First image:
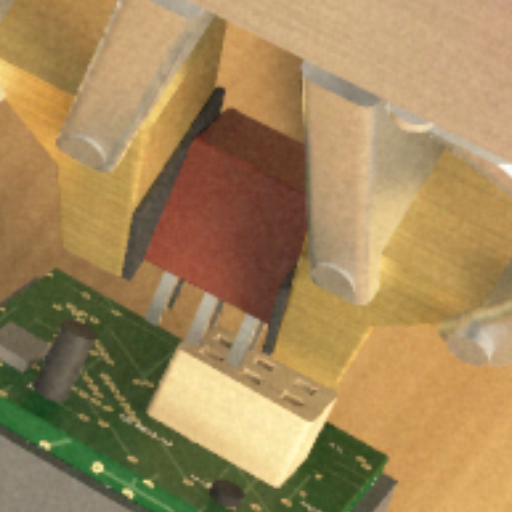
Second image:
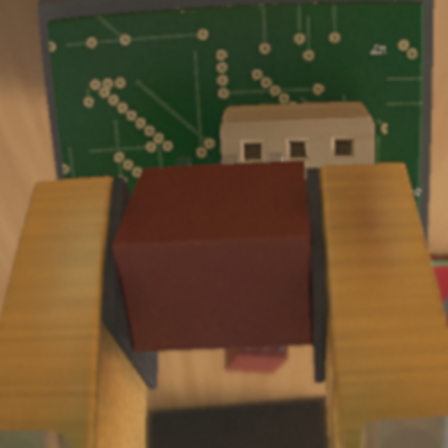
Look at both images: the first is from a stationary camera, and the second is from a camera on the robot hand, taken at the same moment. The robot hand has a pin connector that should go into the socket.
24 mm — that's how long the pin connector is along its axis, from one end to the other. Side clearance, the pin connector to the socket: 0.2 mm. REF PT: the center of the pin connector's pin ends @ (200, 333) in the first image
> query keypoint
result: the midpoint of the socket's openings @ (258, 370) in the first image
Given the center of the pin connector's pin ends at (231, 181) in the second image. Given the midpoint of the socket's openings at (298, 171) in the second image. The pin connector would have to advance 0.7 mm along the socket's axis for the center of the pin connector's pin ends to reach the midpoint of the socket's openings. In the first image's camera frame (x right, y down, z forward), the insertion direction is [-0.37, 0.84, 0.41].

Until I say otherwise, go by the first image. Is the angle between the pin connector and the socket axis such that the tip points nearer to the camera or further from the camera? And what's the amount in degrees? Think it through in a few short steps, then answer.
If it were straight, the pin connector would be seen about 68° from end-on
It's seen about 61° from end-on
Its tail end leans 68 - 61 = 7° nearer to the camera, so its tip points further from the camera
So: 7° further

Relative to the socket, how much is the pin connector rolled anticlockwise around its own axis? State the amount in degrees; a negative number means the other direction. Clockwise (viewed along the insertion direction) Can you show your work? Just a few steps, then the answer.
Across its tip, its midline runs from (154, 308) to (247, 357)
Matched to the socket, that would run from (154, 308) to (246, 357)
So it's rolled about 1° anticlockwise
So: 1

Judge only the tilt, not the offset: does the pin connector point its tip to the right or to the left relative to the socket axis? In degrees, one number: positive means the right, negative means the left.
2

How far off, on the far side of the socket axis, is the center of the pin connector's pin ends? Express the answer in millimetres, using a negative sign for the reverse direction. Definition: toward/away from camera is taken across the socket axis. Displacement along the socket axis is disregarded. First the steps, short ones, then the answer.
The first image: tip at (200, 333), socket at (258, 370)
The second image: tip at (231, 181), socket at (298, 171)
Let g be the gap along the axis, d the offset away from the first image's camera, and s the offset to the right in the first image
s ≈ -7.6 mm
In the first image it looks 0.8 mm out along the axis: 0.93 g + 0.38 d = 0.8
In the second image it looks 0.0 mm out along the axis: 0.29 g - 0.96 d - 0.03 s = 0.0
Solving: g = 0.7 mm, d = 0.4 mm
So: 0.4

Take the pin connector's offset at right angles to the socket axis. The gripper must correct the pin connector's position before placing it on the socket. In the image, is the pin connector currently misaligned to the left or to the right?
To the left

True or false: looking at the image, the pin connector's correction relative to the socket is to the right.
True

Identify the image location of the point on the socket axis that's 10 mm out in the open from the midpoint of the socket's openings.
(297, 294)

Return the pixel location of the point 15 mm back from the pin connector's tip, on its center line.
(248, 221)

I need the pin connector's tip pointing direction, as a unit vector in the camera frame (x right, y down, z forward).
[-0.30, 0.81, 0.50]

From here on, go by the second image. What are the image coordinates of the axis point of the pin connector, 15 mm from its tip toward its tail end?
(222, 247)

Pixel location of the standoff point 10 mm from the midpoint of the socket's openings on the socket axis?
(303, 200)

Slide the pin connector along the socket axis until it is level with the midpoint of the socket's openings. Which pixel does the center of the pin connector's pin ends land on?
(231, 179)

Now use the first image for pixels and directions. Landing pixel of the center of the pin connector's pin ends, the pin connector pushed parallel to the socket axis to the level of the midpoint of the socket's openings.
(198, 338)

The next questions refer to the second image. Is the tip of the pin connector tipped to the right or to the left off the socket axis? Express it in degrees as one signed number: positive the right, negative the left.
1

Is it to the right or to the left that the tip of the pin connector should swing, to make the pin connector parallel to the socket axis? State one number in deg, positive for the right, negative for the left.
-1
